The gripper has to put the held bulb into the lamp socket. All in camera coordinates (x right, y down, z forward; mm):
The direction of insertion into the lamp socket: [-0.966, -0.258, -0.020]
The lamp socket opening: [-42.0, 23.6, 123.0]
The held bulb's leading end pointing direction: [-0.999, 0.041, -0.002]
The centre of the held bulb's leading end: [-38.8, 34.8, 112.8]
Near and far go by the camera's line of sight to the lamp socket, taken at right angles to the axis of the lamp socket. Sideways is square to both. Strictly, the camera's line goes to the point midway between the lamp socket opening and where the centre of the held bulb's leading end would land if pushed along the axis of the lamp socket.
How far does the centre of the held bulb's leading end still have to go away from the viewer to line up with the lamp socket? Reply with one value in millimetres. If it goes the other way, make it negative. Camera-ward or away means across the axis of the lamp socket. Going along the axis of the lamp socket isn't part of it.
6.7

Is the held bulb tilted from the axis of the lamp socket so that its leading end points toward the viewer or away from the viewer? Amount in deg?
away, 6°

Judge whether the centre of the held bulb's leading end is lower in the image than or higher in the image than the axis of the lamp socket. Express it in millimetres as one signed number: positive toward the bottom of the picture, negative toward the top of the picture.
12.7

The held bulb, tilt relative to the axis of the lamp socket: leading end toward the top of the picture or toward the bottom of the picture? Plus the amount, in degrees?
down, 16°
